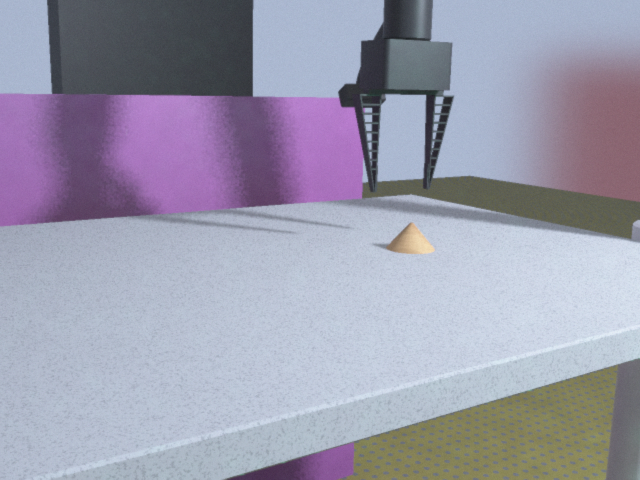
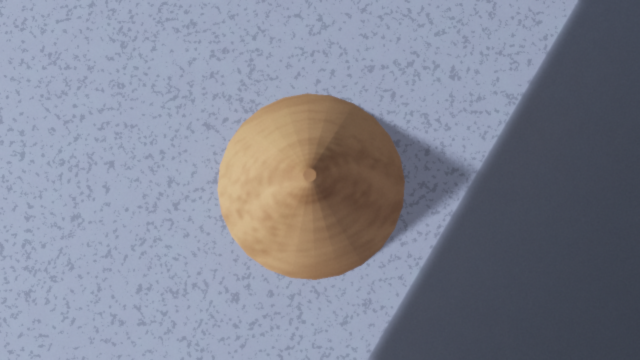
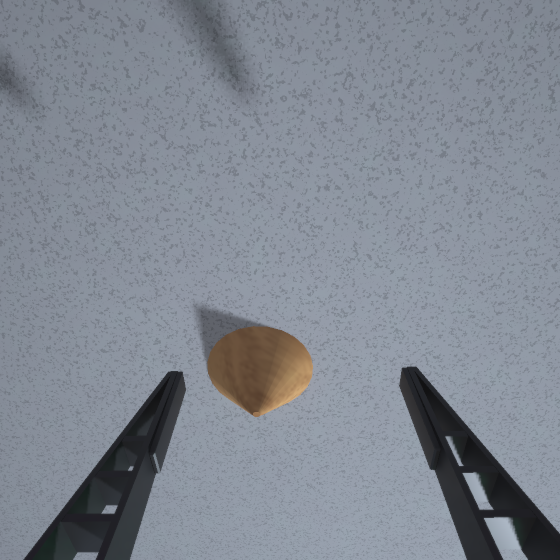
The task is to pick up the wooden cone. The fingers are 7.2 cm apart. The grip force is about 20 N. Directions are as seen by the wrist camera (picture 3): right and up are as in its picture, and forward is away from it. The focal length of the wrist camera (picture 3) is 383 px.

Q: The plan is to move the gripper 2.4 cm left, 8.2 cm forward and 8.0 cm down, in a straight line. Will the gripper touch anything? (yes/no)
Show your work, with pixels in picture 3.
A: Path of the gripper's tip: [291, 378] to [243, 486]
Height above the table: 6.1 cm to 2.7 cm
Nothing is in the way.
Answer: no
